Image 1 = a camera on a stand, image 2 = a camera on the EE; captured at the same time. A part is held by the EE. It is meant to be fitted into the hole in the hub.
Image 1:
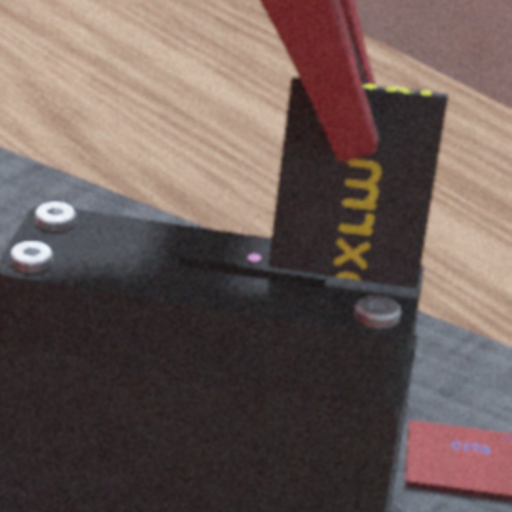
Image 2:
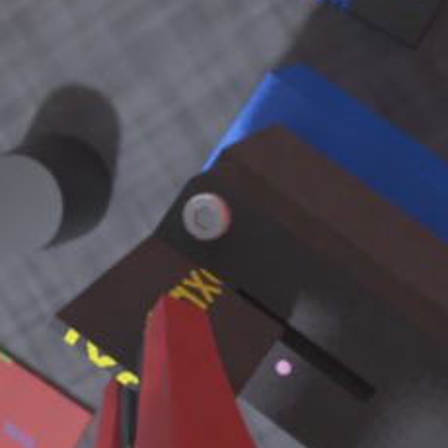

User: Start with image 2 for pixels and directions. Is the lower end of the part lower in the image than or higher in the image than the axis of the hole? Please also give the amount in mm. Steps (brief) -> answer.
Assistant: Leading end at [214, 285], hole at [300, 344]
Gap along the axis ≈ 2.0 mm
Pushed straight in, it lands at [218, 282]
Its miss has a component of 55.8 px toward the top of the picture
Scale that way ≈ 6.61 px/mm
Offset = 55.8 / 6.61 = 8.4 mm
Answer: 8.4 mm higher
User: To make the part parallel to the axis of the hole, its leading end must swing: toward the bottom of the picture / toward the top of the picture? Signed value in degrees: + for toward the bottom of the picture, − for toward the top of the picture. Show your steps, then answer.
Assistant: Leading end at [214, 285]
30 mm back along its center line: [134, 372]
If it were straight, that would be at [155, 340]
The difference has a component of 34.5 px toward the bottom of the picture
At about 7.89 px/mm, that's 34.5 / 7.89 = 4.4 mm
Its rear end leans asin(4.4 / 30) = 8° that way, so its leading end points toward the top of the picture
Answer: 8
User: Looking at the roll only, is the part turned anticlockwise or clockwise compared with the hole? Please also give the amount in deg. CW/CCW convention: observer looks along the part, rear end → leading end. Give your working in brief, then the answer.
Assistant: Across its leading end, its midline runs from [149, 238] to [282, 333]
Matched to the hole, that would run from [150, 236] to [281, 335]
So it's rolled about 1° anticlockwise
Answer: 1 degree anticlockwise
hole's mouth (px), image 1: [249, 272]
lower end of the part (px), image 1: [342, 276]
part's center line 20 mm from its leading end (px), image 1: [358, 159]
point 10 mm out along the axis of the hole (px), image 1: [254, 220]
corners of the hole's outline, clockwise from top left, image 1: [177, 256], [326, 279], [323, 288], [173, 265]
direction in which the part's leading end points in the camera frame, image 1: [-0.03, 0.91, 0.41]
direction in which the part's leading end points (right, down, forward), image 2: [0.39, -0.25, 0.89]
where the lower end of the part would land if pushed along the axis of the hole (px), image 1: [340, 286]
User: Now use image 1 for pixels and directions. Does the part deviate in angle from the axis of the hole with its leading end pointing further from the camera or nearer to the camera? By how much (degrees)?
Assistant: 10 degrees nearer
